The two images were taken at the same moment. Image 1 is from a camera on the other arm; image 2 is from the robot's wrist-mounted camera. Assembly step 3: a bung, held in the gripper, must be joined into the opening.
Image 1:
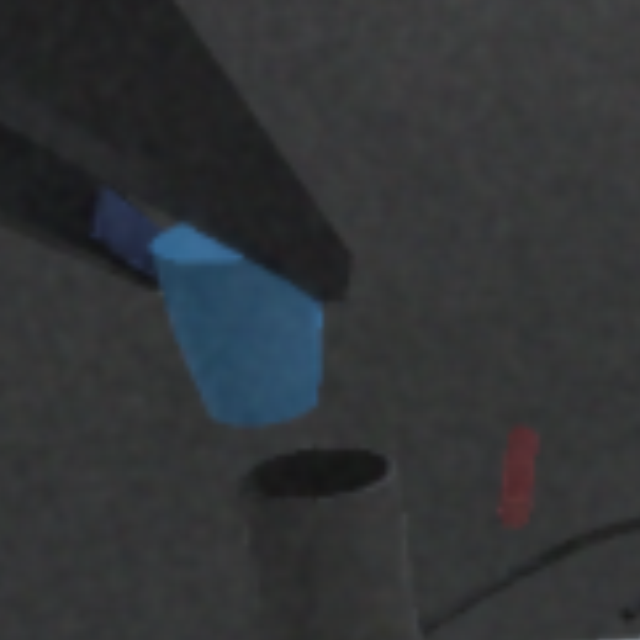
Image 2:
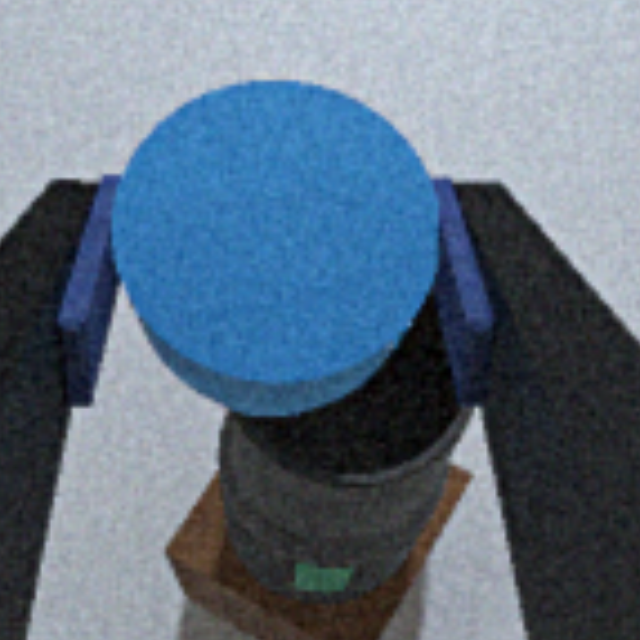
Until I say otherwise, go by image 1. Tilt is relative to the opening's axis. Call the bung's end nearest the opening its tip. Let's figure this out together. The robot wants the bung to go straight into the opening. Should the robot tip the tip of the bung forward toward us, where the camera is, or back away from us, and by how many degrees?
Forward toward us, 4 degrees.

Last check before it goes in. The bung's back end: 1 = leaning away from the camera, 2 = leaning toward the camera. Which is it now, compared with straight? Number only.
2

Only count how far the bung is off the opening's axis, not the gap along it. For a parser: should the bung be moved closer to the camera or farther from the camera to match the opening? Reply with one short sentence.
It should be moved closer to the camera.
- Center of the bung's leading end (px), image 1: (263, 403)
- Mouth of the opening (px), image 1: (317, 472)
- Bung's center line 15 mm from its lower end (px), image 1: (247, 319)
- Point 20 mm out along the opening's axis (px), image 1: (300, 360)
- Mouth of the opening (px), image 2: (353, 362)
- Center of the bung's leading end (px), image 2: (269, 326)
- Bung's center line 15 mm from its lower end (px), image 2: (272, 278)
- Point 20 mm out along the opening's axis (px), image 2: (366, 295)
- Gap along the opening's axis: 12 mm
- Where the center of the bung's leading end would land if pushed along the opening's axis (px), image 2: (268, 362)
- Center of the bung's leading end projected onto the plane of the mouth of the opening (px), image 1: (273, 466)

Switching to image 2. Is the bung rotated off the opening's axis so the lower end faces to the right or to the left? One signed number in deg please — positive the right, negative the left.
-1

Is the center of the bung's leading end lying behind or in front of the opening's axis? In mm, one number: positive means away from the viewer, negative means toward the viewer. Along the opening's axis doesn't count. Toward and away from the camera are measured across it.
-1
